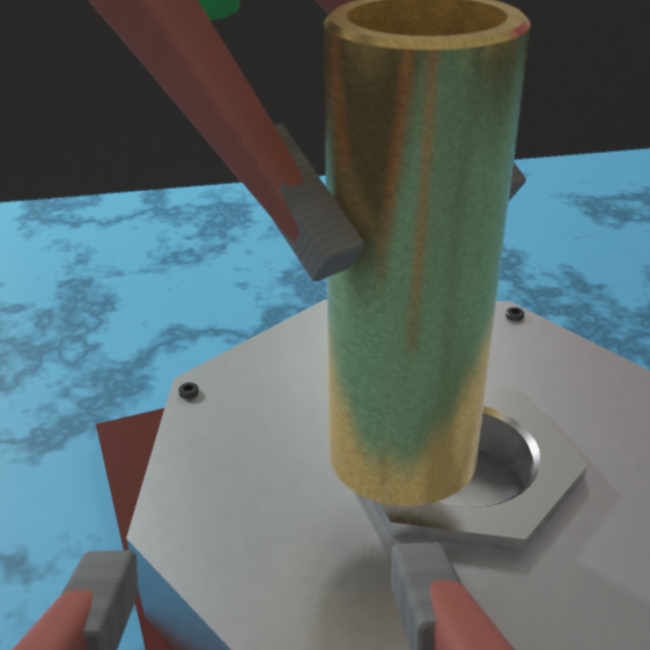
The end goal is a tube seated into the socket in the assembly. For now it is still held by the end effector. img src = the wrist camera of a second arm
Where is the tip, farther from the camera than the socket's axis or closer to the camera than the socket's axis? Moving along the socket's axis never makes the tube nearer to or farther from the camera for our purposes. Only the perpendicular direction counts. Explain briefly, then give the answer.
Tip at (402, 453), socket at (462, 451)
Gap along the axis ≈ 15.6 mm
Pushed straight in, it lands at (399, 499)
Its miss has a component of 54.4 px closer to the camera
Scale that way ≈ 2.81 px/mm
Offset = 54.4 / 2.81 = 19.4 mm
Final answer: closer
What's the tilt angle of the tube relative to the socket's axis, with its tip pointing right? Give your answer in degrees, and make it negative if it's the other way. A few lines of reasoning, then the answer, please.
Tip at (402, 453)
50 mm back along its center line: (412, 266)
If it were straight, that would be at (412, 271)
The difference has a component of 0.5 px left
At about 5.01 px/mm, that's 0.5 / 5.01 = 0.1 mm
Its back end leans asin(0.1 / 50) = 0° that way
Final answer: 0
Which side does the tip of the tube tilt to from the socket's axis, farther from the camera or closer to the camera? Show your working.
Tip at (402, 453)
50 mm back along its center line: (412, 266)
If it were straight, that would be at (412, 271)
The difference has a component of 5.3 px farther from the camera
At about 2.63 px/mm, that's 5.3 / 2.63 = 2.0 mm
Its back end leans asin(2.0 / 50) = 2° that way, so its tip points closer to the camera
Final answer: closer
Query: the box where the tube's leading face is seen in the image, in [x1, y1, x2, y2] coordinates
[329, 407, 476, 505]
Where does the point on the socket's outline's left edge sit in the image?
(392, 444)
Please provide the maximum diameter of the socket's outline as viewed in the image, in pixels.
143 px
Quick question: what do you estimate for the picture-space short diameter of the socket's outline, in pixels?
96 px
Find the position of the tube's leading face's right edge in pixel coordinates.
(476, 460)
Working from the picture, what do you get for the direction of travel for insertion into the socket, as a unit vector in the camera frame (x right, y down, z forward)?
[0.02, 0.80, 0.60]
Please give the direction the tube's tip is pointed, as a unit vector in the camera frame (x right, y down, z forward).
[0.02, 0.82, 0.57]
